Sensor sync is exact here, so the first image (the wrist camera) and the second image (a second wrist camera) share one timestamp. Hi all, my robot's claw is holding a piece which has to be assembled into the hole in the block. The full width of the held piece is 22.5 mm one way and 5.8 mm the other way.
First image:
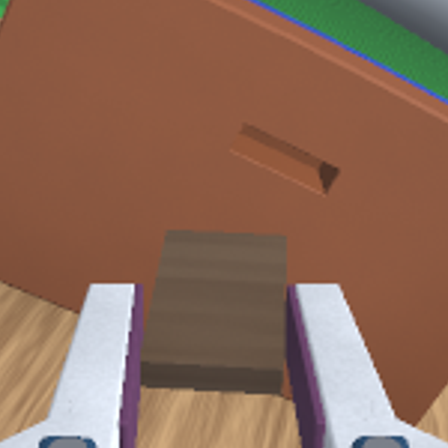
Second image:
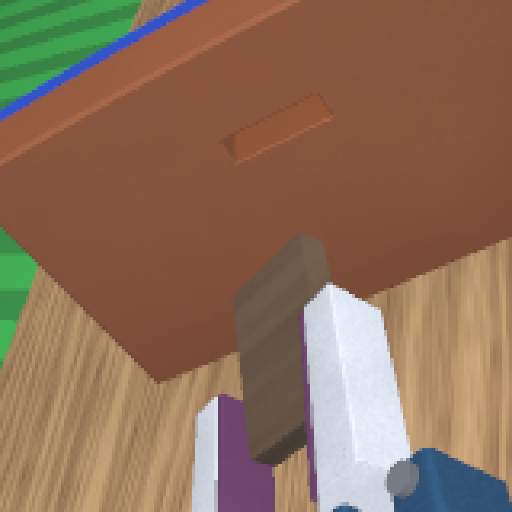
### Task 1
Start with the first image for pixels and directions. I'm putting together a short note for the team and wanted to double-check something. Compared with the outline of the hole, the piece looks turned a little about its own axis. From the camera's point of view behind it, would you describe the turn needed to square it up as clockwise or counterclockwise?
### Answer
Clockwise
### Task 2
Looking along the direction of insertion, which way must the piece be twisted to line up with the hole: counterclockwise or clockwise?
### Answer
clockwise
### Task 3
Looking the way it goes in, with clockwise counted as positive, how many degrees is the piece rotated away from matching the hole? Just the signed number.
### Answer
-25.4
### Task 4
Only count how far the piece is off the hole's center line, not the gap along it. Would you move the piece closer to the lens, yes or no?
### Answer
Yes
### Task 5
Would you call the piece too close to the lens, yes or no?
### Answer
No
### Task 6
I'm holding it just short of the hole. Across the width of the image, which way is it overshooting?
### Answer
To the left.
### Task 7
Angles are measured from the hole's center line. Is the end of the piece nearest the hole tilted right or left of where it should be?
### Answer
right
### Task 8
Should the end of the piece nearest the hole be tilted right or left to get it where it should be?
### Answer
left
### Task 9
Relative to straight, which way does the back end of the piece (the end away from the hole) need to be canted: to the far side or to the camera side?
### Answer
Camera side
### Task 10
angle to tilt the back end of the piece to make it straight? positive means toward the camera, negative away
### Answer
+7.3°
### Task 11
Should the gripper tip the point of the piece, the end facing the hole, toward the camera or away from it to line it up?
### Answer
Away from it
